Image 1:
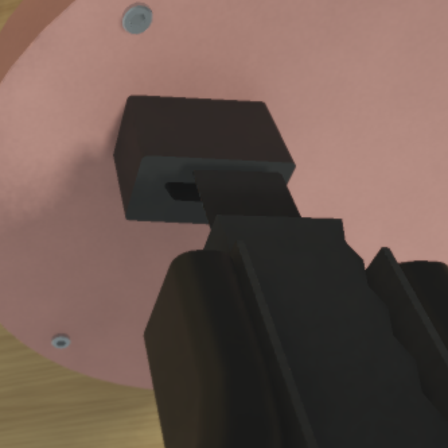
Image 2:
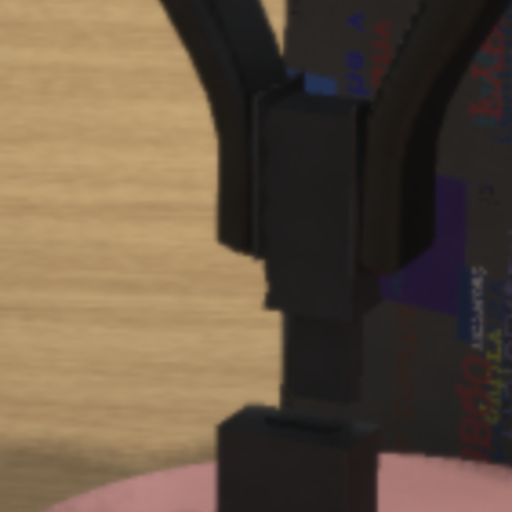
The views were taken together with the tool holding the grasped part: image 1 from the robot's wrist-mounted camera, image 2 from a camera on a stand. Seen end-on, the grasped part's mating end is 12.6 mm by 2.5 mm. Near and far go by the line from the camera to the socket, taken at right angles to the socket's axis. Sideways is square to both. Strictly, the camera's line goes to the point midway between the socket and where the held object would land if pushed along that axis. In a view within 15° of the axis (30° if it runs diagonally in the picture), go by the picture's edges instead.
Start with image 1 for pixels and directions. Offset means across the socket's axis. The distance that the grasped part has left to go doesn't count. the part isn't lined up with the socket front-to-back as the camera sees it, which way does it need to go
back, away from the camera

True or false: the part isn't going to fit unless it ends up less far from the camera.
False

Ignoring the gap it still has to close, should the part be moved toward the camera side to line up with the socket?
No

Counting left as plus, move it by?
4.1 mm

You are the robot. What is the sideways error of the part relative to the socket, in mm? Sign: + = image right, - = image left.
+4.1 mm
